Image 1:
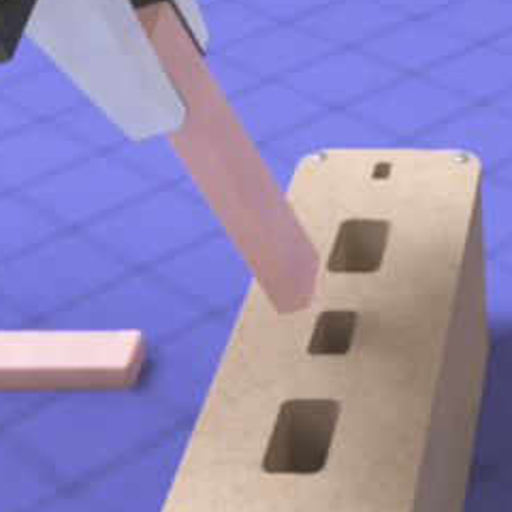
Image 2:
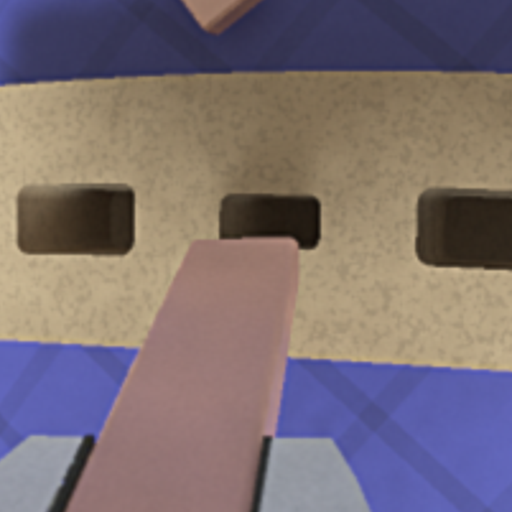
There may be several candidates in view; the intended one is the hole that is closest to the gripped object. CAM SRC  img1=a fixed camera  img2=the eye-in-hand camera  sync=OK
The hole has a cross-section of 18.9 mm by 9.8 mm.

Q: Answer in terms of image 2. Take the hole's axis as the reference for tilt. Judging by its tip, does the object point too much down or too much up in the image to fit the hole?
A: up
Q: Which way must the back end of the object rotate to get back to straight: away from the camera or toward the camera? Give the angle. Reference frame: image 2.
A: Away from the camera, 11°
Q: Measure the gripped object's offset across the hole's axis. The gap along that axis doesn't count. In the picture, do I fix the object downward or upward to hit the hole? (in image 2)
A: Fix it upward in the picture.
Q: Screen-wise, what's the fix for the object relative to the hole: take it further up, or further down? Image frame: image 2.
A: Take it further up on the screen.
